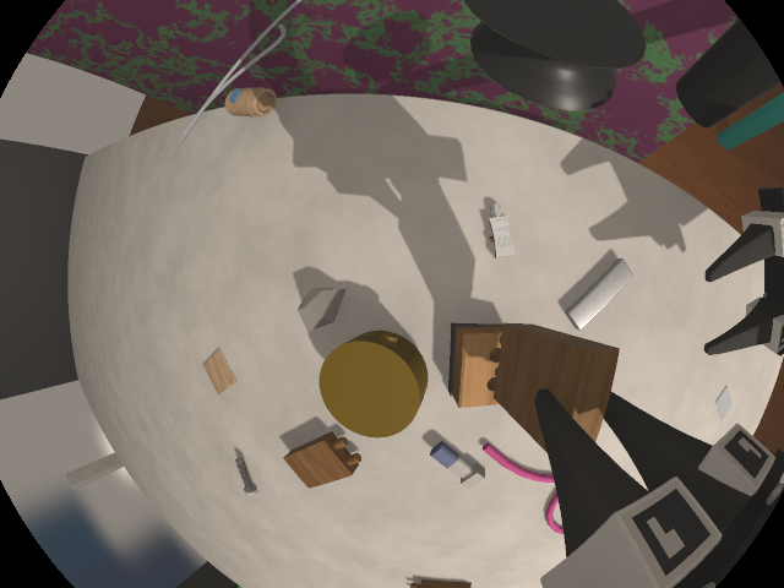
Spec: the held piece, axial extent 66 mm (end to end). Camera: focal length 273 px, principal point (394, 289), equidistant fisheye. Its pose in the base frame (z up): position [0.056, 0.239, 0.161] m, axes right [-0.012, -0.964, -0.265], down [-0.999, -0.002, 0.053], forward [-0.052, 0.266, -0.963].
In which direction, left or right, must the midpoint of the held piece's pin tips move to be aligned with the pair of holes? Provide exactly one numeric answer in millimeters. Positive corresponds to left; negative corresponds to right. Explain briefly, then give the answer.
Leading end at (503, 355), pair of holes at (495, 370)
Gap along the axis ≈ 8.1 mm
Pushed straight in, it lands at (497, 351)
Its miss has a component of 0.2 px right
Scale that way ≈ 1.74 px/mm
Offset = 0.2 / 1.74 = 0.1 mm
Answer: 0.1

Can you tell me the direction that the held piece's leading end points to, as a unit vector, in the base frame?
[-0.03, 0.31, -0.95]

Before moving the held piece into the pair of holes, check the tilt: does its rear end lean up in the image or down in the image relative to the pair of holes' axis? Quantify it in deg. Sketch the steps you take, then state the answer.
Leading end at (503, 355)
50 mm back along its center line: (562, 390)
If it were straight, that would be at (556, 396)
The difference has a component of 4.4 px up in the image
At about 2.73 px/mm, that's 4.4 / 2.73 = 1.6 mm
Its rear end leans asin(1.6 / 50) = 2° that way, so its leading end points down in the image
Answer: Up, 2°

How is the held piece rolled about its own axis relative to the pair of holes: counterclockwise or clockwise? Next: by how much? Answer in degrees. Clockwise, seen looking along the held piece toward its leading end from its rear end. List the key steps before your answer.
Across its leading end, its midline runs from (499, 378) to (506, 331)
Matched to the pair of holes, that would run from (501, 377) to (504, 332)
So it's rolled about 4° clockwise
Answer: Clockwise, 4°

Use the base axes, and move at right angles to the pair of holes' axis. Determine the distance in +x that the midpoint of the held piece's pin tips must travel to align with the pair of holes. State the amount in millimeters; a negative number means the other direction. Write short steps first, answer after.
Move right ≈ -0.1 mm, along [-0.01, -0.96, -0.27]
Move down in the image ≈ 10.6 mm, along [-1.00, 0.01, 0.00]
x: -0.1 × -0.01 + 10.6 × -1.0 = -10.6 mm
Answer: -10.6

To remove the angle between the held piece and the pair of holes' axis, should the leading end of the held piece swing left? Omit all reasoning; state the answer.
No

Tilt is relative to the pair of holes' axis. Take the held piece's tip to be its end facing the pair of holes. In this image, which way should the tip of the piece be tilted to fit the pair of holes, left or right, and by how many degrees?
Right, 3 degrees

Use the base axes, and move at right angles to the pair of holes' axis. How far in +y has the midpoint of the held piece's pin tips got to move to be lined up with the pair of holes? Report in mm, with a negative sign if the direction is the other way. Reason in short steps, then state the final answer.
Move right ≈ -0.1 mm, along [-0.01, -0.96, -0.27]
Move down in the image ≈ 10.6 mm, along [-1.00, 0.01, 0.00]
y: -0.1 × -0.96 + 10.6 × 0.01 = 0.2 mm
Answer: 0.2

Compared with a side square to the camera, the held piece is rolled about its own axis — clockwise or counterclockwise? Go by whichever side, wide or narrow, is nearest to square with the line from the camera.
Counterclockwise

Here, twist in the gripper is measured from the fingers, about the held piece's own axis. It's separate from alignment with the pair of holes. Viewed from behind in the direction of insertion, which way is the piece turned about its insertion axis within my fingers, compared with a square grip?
Clockwise

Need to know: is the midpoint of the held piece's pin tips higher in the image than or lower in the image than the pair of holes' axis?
Higher

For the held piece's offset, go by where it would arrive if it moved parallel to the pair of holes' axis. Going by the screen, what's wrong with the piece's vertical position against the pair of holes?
It's high

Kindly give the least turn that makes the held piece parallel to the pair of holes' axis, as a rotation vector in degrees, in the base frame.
[-3, -2, 0]

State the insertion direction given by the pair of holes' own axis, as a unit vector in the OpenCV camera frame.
[0.00, -0.06, 1.00]

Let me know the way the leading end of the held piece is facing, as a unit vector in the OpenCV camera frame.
[-0.05, -0.02, 1.00]

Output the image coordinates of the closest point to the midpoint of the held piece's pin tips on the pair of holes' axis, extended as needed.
(501, 375)
